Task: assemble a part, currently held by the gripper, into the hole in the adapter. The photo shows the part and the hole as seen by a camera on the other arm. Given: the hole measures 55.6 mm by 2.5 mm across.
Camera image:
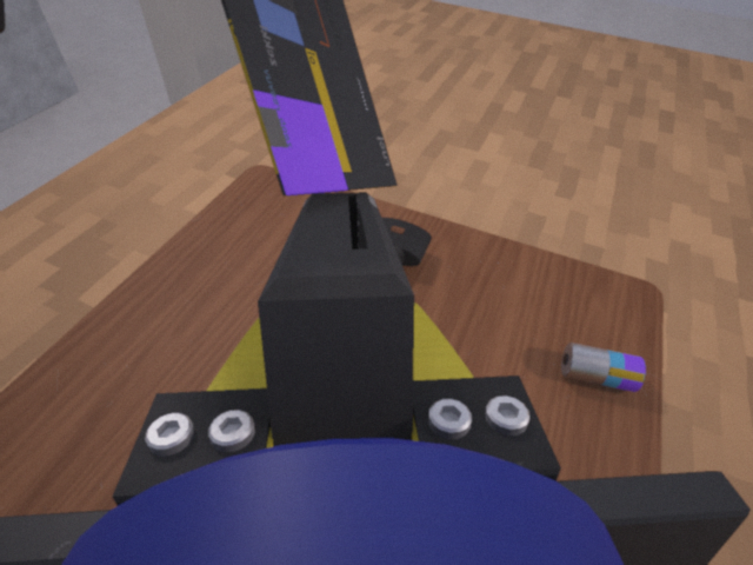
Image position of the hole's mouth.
(355, 214)

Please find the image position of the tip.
(352, 190)

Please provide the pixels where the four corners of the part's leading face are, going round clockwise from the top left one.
(287, 196), (290, 194), (395, 185), (393, 186)

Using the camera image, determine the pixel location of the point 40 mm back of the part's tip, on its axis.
(302, 25)

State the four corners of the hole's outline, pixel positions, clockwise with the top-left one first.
(347, 195), (357, 194), (368, 248), (351, 249)

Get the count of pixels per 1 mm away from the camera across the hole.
0.9

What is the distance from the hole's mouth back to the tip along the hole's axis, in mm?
2.6 mm

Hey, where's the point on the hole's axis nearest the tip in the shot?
(354, 202)

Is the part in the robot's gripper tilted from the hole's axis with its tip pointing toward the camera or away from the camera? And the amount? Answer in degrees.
toward, 14°

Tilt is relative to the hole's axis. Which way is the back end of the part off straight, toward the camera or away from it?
Away from the camera, by 14°.

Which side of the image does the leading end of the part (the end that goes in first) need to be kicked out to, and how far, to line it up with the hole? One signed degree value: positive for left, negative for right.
15°

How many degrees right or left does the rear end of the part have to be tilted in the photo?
15° right.

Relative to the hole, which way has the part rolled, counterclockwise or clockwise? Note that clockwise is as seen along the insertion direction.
clockwise

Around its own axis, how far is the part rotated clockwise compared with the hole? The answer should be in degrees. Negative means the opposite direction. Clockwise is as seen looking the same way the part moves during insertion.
29

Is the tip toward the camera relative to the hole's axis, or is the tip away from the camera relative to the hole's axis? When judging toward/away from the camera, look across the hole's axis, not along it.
away

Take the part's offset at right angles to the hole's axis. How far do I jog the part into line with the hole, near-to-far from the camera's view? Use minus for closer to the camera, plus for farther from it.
-18.5 mm

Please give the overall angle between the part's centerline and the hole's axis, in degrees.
21°
